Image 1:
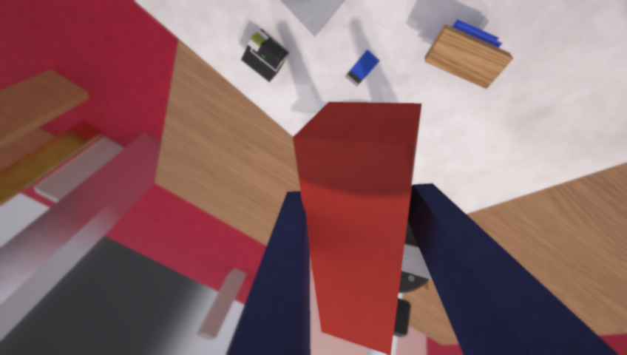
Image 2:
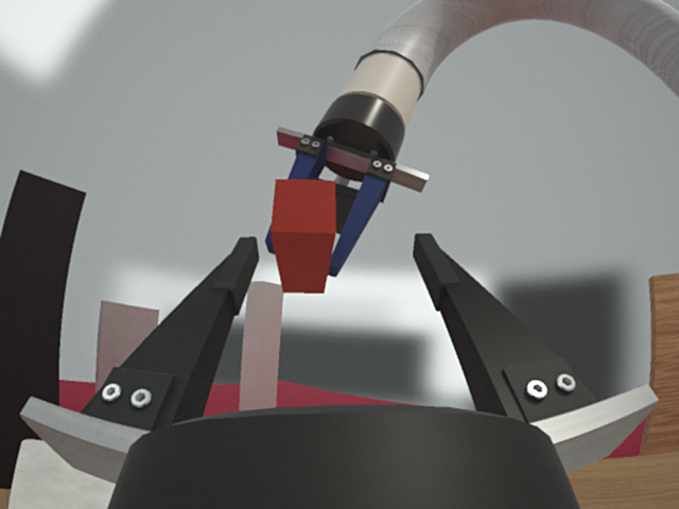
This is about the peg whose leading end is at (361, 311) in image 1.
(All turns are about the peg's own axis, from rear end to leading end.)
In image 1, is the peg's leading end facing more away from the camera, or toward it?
away
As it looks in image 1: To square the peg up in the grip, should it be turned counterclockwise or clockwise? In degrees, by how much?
counterclockwise, 22°
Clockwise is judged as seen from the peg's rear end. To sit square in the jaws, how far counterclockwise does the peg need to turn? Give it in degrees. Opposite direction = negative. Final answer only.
22
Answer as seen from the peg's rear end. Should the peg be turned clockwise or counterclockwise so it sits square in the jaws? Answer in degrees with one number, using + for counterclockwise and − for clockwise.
22
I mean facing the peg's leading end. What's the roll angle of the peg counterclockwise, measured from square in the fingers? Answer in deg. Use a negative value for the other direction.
22
